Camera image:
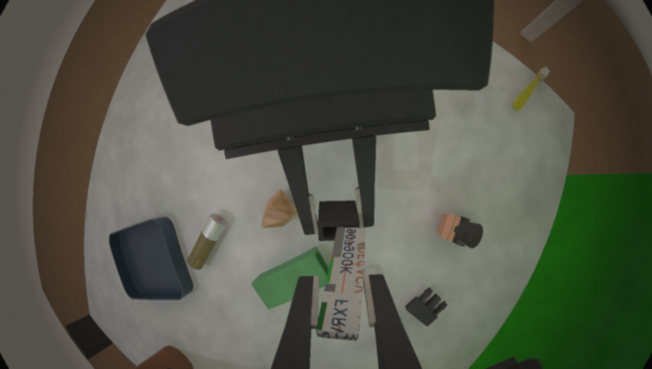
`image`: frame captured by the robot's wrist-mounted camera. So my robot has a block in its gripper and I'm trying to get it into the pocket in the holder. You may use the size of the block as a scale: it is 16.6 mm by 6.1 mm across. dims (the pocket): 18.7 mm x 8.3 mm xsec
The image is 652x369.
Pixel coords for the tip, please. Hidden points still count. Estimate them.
(351, 230)
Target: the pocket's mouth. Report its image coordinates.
(338, 232)
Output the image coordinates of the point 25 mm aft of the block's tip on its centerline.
(347, 261)
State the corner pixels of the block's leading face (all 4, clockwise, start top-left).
(339, 227), (364, 228), (363, 233), (339, 232)
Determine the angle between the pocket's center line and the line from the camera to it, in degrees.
38
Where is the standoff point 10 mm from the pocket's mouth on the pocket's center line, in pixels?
(339, 243)
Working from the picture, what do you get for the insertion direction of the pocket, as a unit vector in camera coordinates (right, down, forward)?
[0.01, -0.44, 0.90]
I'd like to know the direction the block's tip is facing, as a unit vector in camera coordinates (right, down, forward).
[0.16, -0.47, 0.87]
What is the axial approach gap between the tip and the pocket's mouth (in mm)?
1.7
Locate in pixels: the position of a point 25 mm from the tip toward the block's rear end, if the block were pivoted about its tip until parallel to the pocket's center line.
(355, 260)
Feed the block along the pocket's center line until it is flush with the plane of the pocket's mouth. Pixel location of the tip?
(351, 228)
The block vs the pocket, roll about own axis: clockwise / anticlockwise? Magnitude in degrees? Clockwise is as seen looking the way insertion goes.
2 degrees anticlockwise
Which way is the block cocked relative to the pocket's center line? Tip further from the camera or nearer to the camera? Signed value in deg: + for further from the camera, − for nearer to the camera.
-1
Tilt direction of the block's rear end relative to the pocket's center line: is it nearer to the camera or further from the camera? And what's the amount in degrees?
1 degree further
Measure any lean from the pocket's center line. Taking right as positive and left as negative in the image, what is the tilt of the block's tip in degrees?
9°
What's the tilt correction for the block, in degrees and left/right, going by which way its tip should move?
9° left
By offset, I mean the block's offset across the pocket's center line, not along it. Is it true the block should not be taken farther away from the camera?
No
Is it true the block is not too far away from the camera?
Yes
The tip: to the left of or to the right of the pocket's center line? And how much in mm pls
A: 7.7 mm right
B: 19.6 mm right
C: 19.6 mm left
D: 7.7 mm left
A
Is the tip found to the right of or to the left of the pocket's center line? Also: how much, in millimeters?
7.7 mm right
